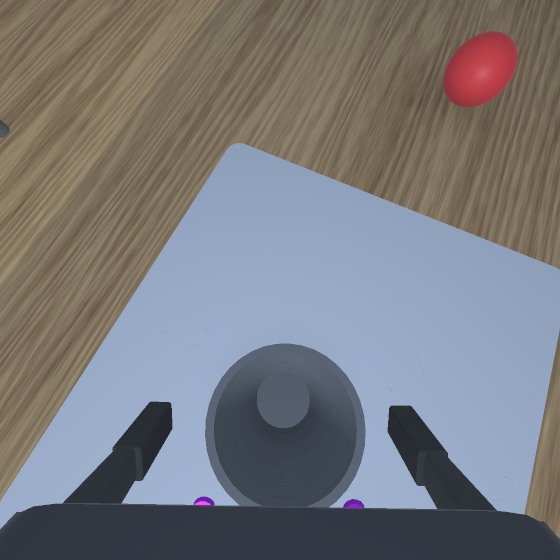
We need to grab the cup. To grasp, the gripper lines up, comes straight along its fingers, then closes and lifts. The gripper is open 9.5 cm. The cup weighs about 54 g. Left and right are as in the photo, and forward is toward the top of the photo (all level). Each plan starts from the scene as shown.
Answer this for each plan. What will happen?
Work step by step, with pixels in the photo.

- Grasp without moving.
Open fingertips: (172, 415) and (387, 419)
Their height above the table: 8.5 cm
Way in: clear.
The fingers overlap it by 1.5 cm from their tips.
Width at the pads: 6.2 cm
Once gripped, the pads press on it head-on.
Weight: about 54 g
Center of mass: (283, 407)
The pads can hold that.
Answer: It's held firmly, and lifts cleanly.

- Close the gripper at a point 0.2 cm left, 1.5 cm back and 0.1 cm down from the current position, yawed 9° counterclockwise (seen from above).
Open fingertips: (164, 474) and (384, 438)
Their height above the table: 8.4 cm
Way in: clear.
The fingers overlap it by 1.6 cm from their tips.
Width at the pads: 5.8 cm
Once gripped, the pads press on it about 20° from head-on.
Weight: about 54 g
Center of mass: (283, 407)
The pads can hold that.
Answer: It's held firmly, and lifts cleanly.

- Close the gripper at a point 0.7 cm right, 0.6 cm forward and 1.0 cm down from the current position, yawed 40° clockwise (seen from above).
Open fingertips: (223, 335) and (375, 475)
Their height above the table: 7.5 cm
Way in: clear.
The fingers overlap it by 2.6 cm from their tips.
Width at the pads: 6.3 cm
Once gripped, the pads press on it head-on.
Weight: about 54 g
Center of mass: (283, 407)
The pads can hold that.
Answer: It's held firmly, and lifts cleanly.
